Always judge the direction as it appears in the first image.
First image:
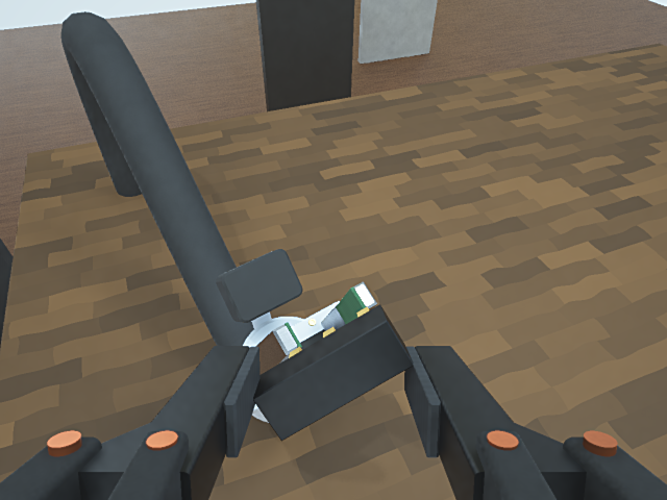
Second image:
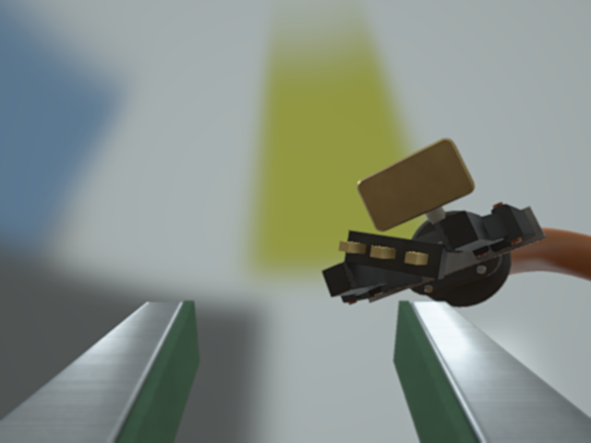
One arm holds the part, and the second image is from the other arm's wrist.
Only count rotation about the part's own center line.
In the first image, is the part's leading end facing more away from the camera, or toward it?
Away
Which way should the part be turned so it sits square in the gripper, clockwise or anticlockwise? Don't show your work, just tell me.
Clockwise
